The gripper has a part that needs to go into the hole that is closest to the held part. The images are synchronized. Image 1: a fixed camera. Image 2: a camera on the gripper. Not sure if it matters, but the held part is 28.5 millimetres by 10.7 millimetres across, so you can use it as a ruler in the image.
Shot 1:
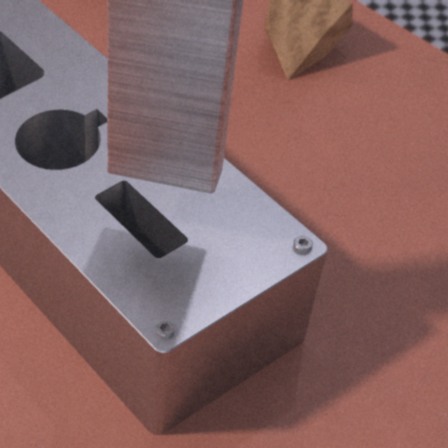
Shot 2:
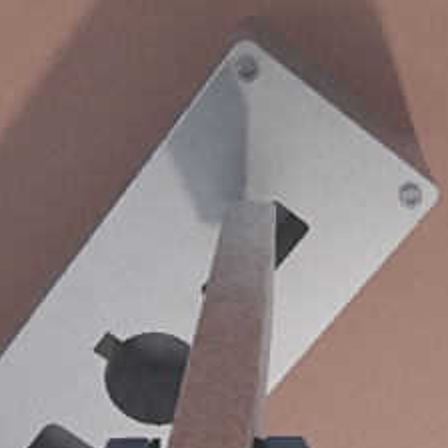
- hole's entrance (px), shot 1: (140, 218)
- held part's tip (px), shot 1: (164, 169)
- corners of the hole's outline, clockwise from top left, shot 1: (92, 196), (124, 178), (190, 240), (157, 260)
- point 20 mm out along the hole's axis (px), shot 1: (142, 166)
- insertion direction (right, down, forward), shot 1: [0.07, 0.58, 0.81]
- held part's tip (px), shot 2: (249, 264)
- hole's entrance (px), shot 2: (254, 259)
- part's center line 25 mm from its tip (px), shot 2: (243, 306)
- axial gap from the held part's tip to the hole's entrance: 19.9 mm
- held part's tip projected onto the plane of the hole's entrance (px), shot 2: (252, 236)
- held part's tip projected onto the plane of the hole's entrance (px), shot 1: (161, 221)

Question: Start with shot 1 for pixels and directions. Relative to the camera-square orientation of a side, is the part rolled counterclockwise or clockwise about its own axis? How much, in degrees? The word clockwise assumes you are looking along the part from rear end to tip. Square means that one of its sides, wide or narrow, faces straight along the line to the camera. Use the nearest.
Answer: 12 deg clockwise

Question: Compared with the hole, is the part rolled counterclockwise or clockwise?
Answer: counterclockwise

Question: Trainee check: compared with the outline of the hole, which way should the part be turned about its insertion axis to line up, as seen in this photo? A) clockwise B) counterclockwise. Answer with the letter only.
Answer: A

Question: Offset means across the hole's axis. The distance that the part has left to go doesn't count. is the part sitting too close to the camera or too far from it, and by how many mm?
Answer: too close to the camera, 0.7 mm

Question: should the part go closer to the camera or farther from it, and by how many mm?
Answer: farther from the camera, 0.7 mm

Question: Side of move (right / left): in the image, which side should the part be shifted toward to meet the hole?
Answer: Left

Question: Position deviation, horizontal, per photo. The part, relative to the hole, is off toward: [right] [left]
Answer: Right

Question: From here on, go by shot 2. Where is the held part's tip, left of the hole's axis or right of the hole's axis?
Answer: left
